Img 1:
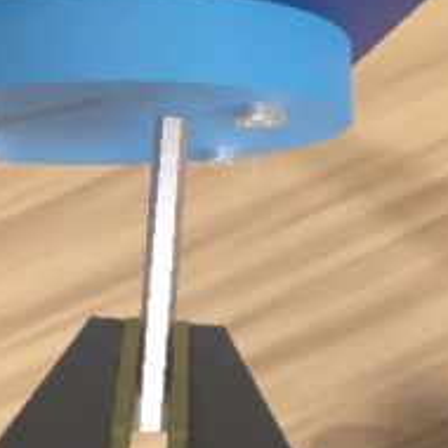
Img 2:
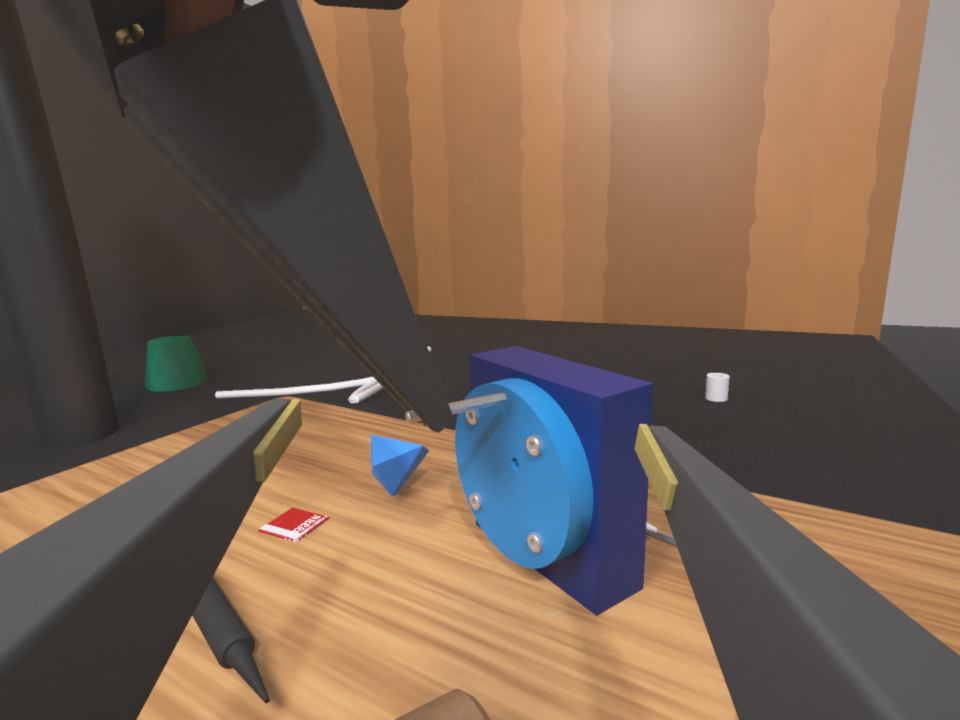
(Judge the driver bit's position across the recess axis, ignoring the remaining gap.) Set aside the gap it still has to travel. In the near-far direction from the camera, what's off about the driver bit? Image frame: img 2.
It's too near the camera.
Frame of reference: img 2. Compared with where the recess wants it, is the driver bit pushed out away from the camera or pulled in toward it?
Pulled in
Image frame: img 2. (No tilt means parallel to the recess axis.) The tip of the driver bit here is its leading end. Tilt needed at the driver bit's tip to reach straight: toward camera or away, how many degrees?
Away, 5°
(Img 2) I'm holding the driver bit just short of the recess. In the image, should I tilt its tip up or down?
Up
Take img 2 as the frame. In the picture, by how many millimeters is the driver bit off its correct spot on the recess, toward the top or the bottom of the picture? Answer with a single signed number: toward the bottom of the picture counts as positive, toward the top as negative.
-21.3 mm
